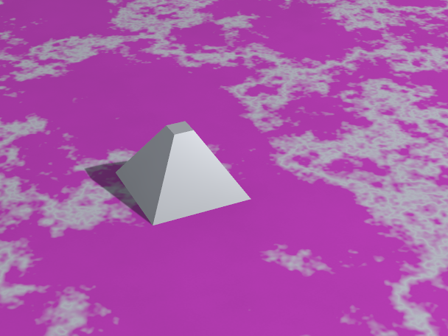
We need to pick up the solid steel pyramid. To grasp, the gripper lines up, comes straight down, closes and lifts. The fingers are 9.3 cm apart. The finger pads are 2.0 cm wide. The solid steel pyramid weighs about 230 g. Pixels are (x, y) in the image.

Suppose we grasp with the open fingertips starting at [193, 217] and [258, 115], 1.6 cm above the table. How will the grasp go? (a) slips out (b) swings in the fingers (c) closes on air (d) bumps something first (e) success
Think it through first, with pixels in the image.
Way in: clear.
The fingers overlap it by 0.7 cm from their tips.
They meet a corner or a slope.
That's too steep for friction to hold.
Answer: a
